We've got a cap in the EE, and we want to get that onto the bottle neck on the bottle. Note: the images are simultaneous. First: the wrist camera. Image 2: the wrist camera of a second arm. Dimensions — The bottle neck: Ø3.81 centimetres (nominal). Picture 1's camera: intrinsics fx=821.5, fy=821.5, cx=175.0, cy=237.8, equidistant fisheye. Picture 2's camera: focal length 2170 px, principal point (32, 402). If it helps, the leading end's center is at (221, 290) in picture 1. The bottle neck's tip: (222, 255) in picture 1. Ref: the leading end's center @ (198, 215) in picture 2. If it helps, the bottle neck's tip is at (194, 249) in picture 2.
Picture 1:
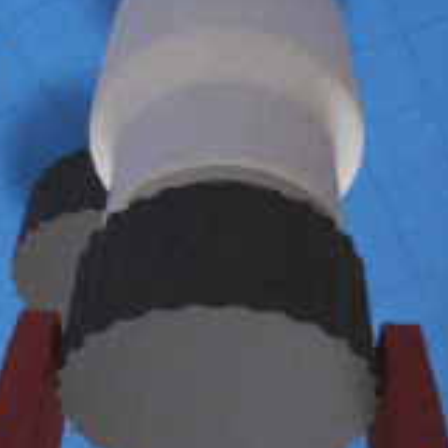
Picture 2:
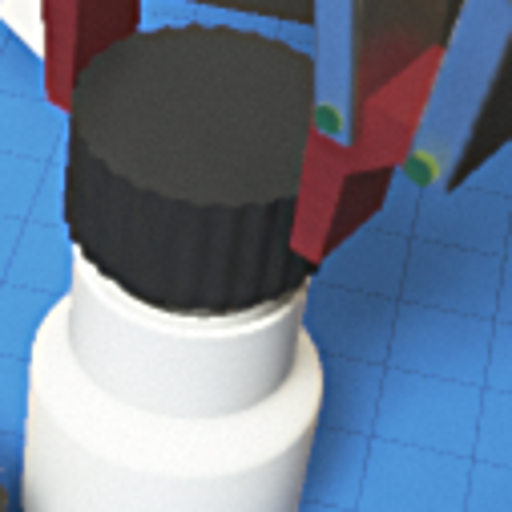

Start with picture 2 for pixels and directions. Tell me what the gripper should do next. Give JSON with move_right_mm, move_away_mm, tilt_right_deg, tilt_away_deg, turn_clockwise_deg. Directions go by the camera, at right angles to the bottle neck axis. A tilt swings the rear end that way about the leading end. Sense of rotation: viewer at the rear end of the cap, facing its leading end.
{"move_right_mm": 0.1, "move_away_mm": 0.0, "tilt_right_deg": 0, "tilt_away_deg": 0, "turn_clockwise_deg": 0}
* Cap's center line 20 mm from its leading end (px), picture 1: (216, 403)
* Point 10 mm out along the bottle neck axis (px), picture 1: (221, 305)
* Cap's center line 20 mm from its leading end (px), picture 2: (212, 115)
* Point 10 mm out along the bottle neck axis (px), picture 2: (200, 201)
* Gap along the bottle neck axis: 7 mm
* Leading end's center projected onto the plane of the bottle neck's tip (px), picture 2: (193, 249)
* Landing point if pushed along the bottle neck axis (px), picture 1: (222, 255)
